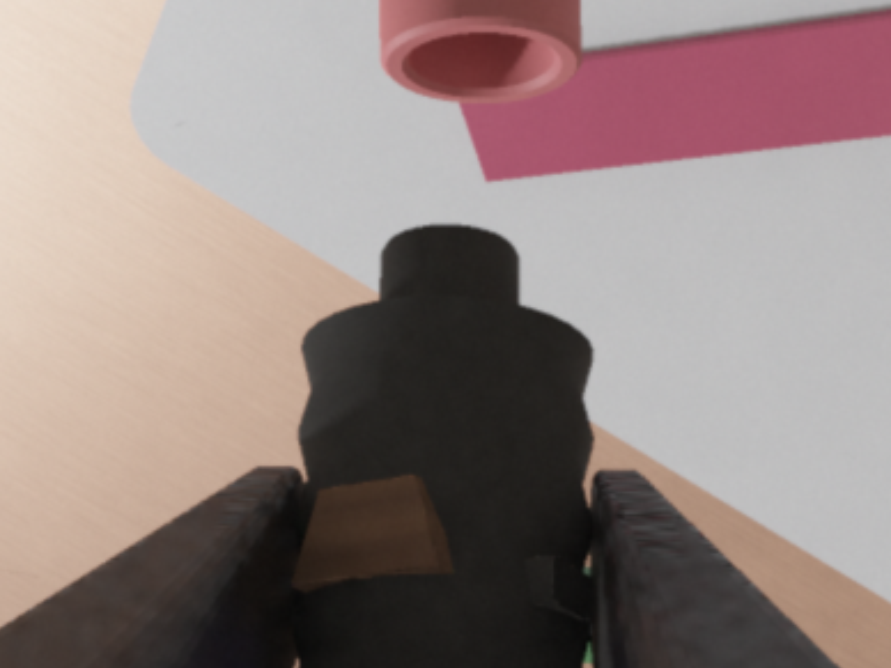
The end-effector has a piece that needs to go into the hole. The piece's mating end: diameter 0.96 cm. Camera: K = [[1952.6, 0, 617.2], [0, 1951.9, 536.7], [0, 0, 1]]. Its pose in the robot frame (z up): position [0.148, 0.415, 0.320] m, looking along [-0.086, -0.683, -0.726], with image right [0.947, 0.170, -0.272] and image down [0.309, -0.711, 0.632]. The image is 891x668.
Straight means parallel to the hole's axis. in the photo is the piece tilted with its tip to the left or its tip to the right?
right

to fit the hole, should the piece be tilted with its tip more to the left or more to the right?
left

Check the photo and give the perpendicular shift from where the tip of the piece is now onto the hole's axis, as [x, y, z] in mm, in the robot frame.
[2.7, 3.5, 1.4]

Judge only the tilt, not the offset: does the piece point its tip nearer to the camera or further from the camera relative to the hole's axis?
further

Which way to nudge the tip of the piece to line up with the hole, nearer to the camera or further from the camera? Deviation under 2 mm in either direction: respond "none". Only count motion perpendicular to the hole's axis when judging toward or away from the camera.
nearer

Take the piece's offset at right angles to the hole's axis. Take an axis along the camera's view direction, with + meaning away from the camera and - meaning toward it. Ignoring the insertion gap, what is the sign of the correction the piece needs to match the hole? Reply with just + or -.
-

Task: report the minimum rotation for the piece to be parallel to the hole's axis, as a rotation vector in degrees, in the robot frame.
[7, 3, -1]

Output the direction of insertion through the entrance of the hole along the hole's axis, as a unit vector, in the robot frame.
[-0.36, 0.58, -0.74]

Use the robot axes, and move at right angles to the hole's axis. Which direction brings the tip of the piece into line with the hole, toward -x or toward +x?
+x
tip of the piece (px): (450, 252)
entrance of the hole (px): (481, 66)
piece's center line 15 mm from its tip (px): (446, 459)
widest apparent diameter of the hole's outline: 146 px
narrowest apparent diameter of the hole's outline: 60 px
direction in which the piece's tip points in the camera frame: [-0.01, -0.96, 0.29]
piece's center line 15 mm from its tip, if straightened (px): (456, 466)
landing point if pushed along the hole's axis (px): (446, 89)
